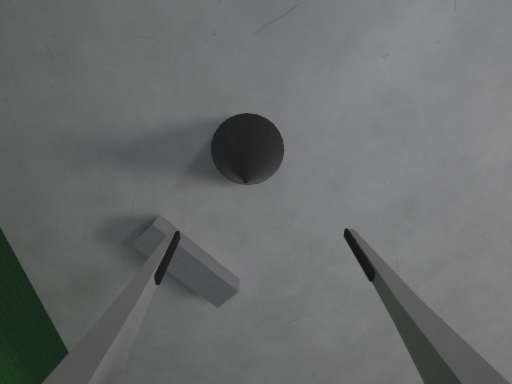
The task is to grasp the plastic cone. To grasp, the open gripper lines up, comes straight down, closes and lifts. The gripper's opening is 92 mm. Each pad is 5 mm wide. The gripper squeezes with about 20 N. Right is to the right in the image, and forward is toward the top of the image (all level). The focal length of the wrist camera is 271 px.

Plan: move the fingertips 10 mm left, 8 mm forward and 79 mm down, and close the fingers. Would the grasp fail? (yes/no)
no

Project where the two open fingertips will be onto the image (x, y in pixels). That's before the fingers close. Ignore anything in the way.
[190, 174] and [302, 173]
